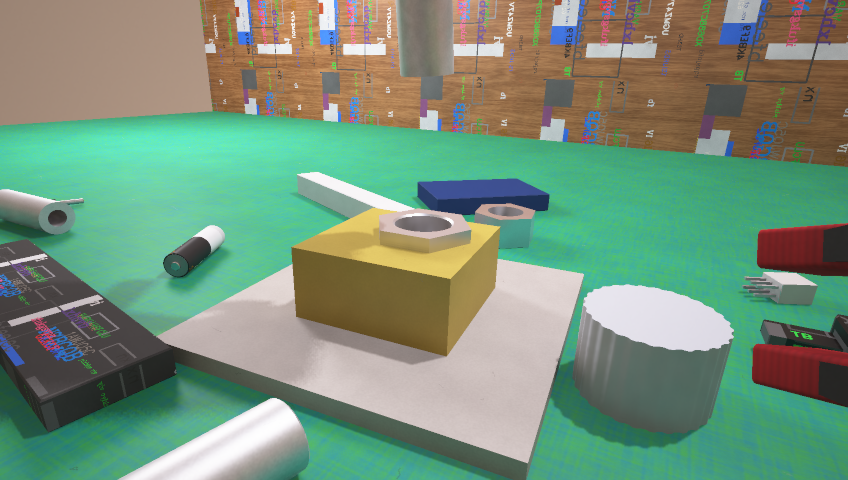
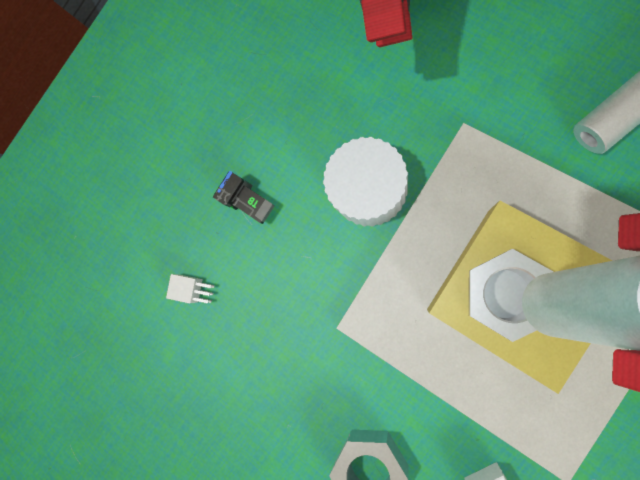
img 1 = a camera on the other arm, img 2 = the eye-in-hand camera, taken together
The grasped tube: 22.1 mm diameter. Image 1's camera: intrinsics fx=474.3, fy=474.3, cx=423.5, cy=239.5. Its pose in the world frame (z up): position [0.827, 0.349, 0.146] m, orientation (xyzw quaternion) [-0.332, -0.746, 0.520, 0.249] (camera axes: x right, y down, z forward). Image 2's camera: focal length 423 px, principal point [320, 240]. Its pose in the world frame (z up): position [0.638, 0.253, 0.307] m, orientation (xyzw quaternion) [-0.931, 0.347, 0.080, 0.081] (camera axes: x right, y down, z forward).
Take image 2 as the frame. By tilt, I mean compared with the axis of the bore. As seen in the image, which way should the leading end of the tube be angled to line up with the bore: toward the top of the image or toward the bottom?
top

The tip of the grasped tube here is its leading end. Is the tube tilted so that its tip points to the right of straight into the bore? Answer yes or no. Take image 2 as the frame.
no

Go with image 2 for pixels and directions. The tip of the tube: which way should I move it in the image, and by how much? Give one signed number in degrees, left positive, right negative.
-5°

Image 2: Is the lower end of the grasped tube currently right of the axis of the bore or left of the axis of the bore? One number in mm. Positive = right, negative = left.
-0.2

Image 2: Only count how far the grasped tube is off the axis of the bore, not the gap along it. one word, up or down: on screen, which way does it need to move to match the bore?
up
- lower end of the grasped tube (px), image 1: [427, 74]
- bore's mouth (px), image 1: [423, 222]
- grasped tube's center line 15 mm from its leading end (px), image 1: [425, 34]
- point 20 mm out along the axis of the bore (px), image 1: [424, 178]
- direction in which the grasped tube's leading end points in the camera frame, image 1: [0.05, 0.92, 0.40]
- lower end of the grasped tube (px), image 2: [555, 304]
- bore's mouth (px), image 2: [512, 294]
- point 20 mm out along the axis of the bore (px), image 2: [523, 296]
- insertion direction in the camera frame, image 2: [0.21, 0.10, 0.97]
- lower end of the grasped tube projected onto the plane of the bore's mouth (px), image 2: [512, 297]
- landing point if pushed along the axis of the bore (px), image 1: [423, 221]
